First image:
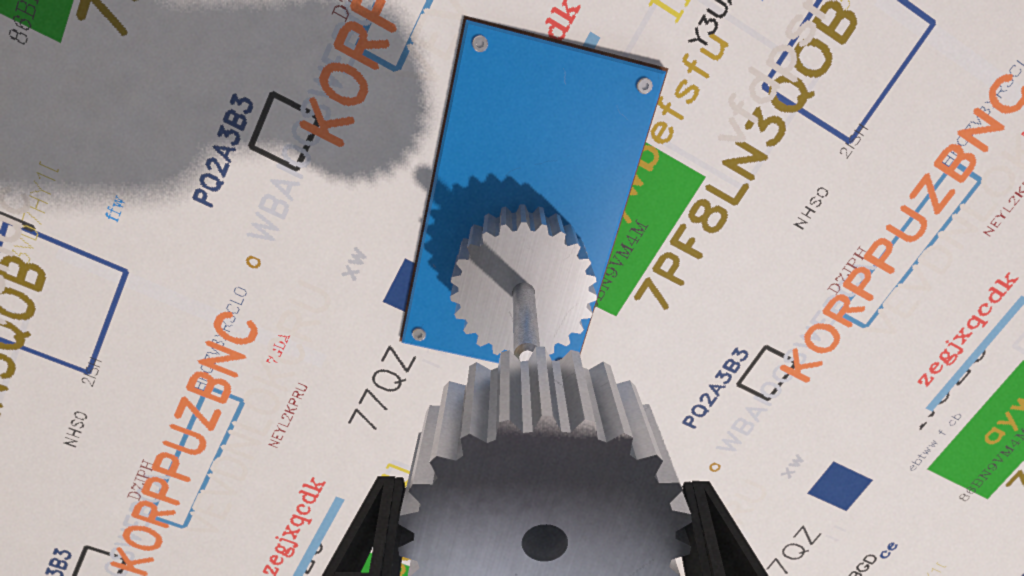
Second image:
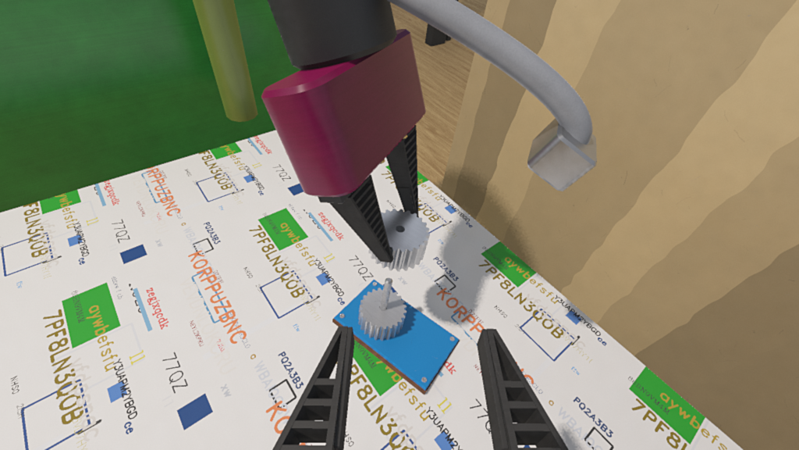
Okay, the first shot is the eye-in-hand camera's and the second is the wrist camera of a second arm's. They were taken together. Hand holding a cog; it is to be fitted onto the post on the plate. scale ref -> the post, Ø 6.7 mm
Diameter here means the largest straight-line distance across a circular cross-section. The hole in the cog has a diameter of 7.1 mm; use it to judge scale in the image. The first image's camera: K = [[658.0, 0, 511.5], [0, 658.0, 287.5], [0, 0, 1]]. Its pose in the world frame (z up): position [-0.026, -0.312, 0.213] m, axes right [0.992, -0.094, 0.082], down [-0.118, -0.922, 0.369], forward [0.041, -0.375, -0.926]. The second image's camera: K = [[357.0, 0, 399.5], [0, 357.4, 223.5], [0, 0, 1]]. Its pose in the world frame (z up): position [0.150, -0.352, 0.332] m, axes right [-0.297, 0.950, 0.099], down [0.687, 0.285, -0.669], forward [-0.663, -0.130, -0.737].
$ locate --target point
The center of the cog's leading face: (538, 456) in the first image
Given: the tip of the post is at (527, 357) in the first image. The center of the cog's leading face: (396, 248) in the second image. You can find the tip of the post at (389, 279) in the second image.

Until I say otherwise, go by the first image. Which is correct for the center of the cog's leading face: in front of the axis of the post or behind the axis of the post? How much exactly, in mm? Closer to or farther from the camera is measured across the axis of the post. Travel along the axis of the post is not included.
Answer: In front, 0.7 mm
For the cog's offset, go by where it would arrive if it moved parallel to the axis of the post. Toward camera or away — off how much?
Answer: 0.7 mm toward the camera.
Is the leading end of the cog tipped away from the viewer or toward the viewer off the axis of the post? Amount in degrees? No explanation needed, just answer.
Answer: 0°
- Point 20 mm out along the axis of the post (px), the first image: (530, 400)
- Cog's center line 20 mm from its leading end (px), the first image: (544, 533)
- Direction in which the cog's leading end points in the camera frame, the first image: [-0.01, -0.35, 0.94]
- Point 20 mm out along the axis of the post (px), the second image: (392, 265)
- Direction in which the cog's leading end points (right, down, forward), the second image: [-0.15, 0.71, 0.69]
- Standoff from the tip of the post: 41.5 mm
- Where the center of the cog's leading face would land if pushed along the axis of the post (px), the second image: (389, 280)
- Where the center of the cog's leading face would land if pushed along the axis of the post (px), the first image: (531, 355)
